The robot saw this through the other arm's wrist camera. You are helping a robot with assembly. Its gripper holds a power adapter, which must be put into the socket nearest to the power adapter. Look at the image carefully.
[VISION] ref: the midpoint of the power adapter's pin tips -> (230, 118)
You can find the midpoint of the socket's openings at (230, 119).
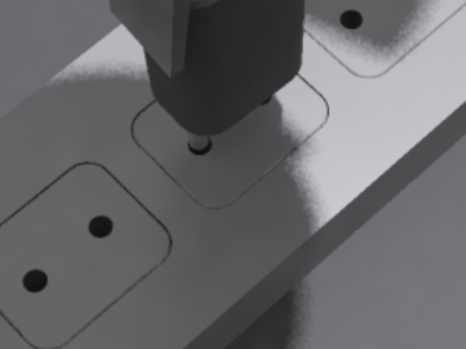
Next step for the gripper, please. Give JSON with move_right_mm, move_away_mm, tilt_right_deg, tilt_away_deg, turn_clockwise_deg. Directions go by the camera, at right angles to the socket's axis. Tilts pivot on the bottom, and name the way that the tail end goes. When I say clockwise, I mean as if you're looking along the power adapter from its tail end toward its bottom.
{"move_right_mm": 0.0, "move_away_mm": -0.3, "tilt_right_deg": 0, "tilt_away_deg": 0, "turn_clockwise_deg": -2}
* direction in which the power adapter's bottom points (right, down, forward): [0.00, 0.31, 0.95]
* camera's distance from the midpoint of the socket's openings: 25.4 cm
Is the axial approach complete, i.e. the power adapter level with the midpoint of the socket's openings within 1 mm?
yes
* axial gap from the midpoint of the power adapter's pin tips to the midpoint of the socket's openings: 0.2 mm
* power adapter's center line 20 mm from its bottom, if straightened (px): (226, 69)
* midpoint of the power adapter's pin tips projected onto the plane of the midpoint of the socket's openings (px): (230, 118)
